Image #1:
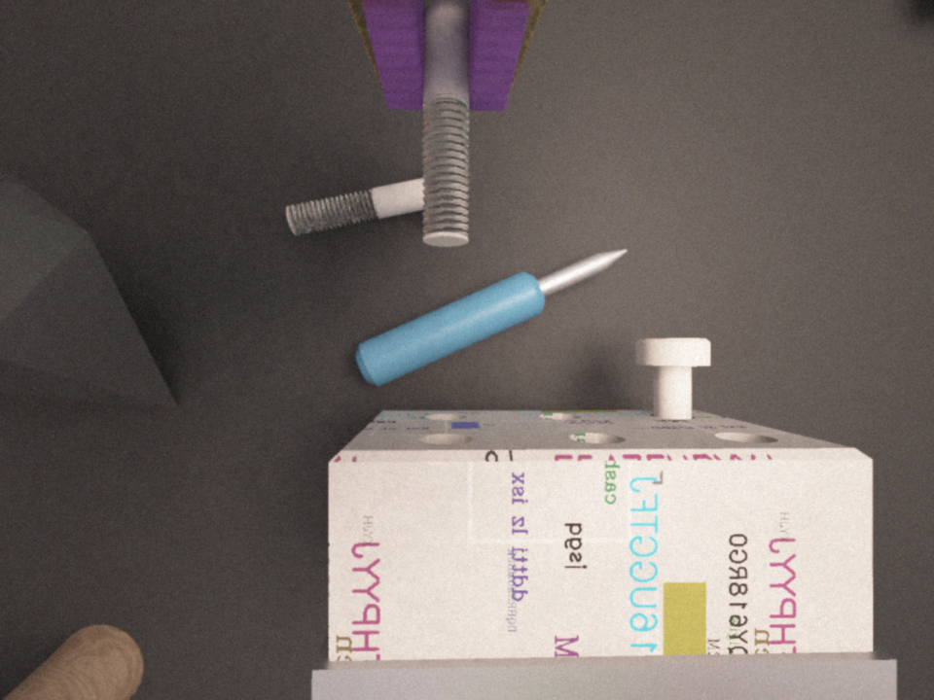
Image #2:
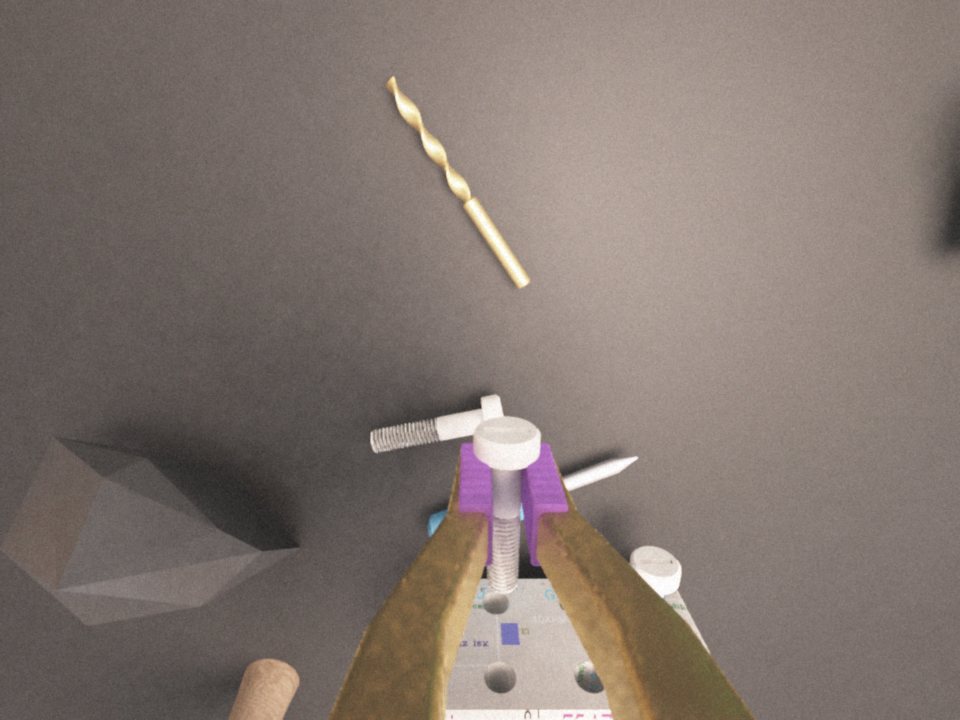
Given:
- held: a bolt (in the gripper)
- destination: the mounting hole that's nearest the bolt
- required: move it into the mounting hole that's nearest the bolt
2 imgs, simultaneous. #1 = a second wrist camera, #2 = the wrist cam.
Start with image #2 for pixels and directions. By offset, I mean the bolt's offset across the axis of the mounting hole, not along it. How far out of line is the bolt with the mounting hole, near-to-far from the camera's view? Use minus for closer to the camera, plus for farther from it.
+1 mm
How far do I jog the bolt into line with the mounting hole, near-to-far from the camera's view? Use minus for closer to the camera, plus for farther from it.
-1 mm
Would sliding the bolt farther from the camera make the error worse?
Yes
